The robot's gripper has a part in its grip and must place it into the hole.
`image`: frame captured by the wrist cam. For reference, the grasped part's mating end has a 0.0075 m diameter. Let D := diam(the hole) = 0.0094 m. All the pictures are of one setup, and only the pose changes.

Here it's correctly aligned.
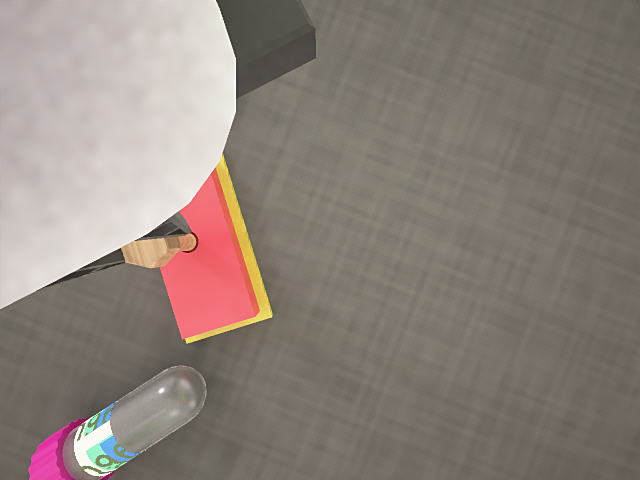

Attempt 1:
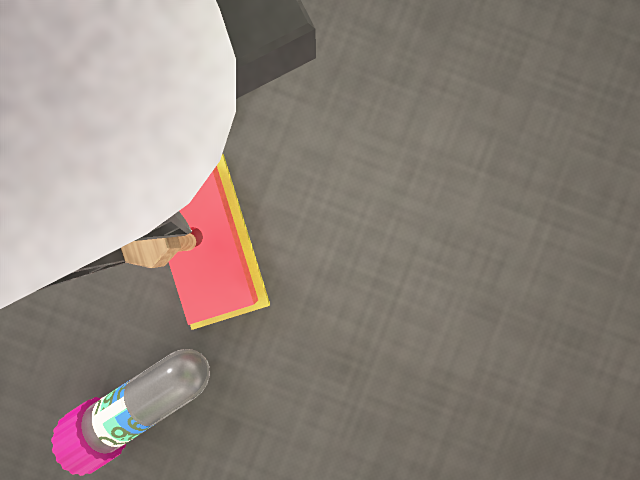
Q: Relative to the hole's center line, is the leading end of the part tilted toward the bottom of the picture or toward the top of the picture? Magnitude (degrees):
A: 0.0 degrees

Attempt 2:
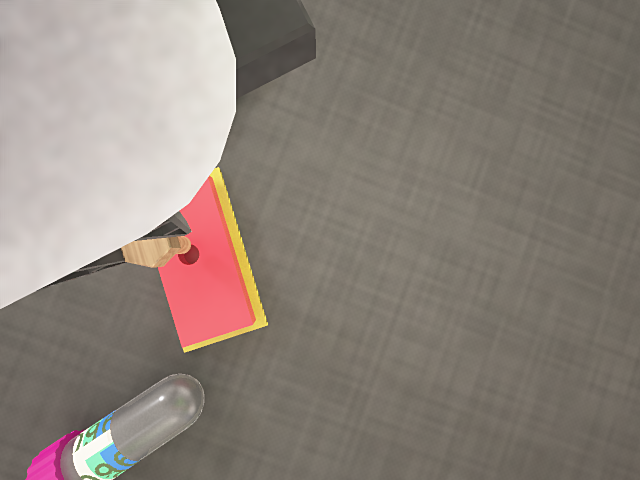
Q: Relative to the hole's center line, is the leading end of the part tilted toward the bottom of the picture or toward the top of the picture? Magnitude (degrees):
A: 0.0 degrees

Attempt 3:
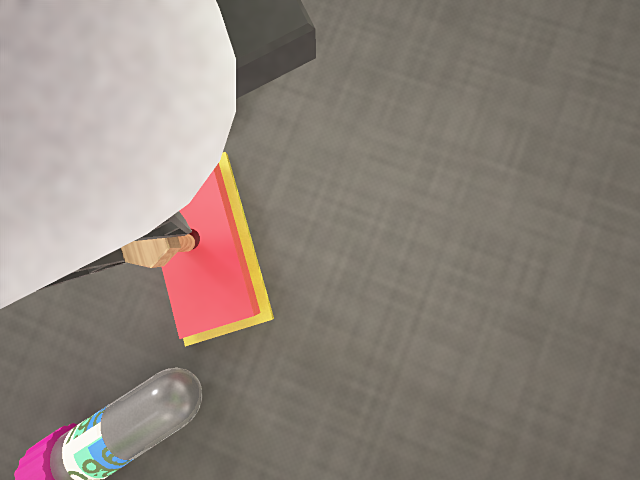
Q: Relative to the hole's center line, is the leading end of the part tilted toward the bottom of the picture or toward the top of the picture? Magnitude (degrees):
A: 4.3 degrees up

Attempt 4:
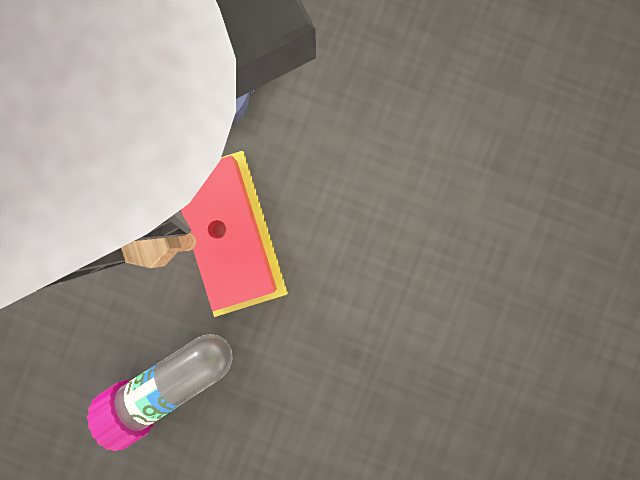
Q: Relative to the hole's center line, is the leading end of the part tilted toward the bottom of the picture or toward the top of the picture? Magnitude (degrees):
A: 0.0 degrees

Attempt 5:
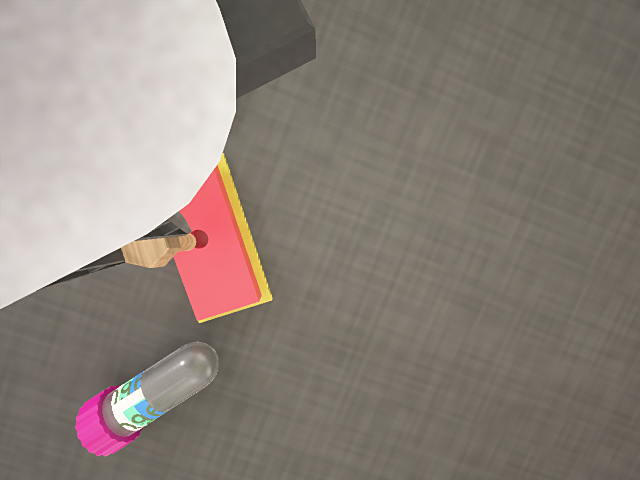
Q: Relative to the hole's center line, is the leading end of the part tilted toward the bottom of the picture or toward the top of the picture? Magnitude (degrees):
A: 7.2 degrees down

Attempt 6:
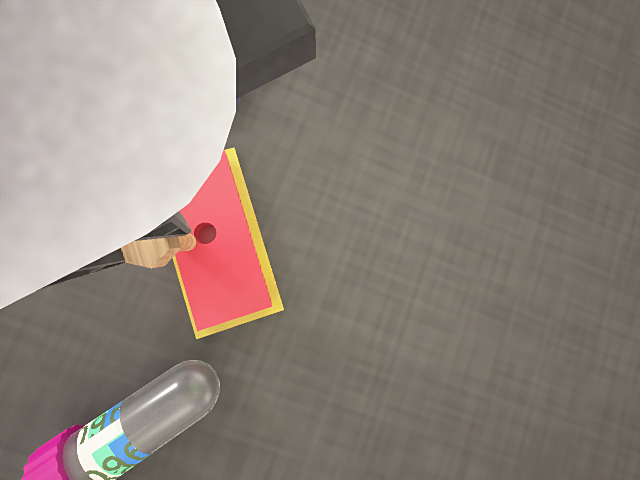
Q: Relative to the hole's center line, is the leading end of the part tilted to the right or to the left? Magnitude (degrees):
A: 7.6 degrees right

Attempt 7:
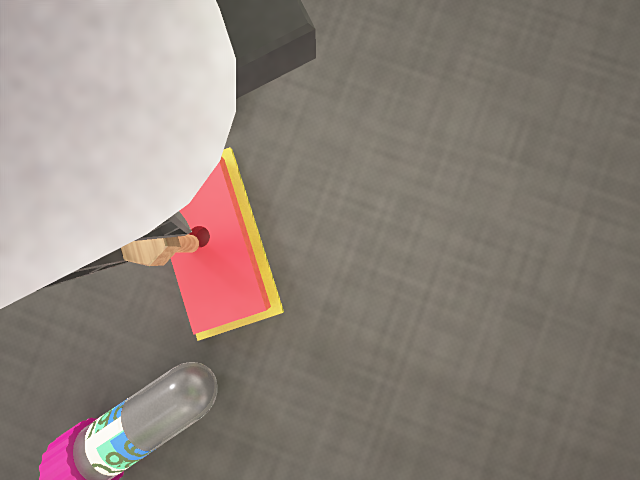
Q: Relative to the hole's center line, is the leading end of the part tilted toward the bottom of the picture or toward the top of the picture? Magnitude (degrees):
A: 0.9 degrees up
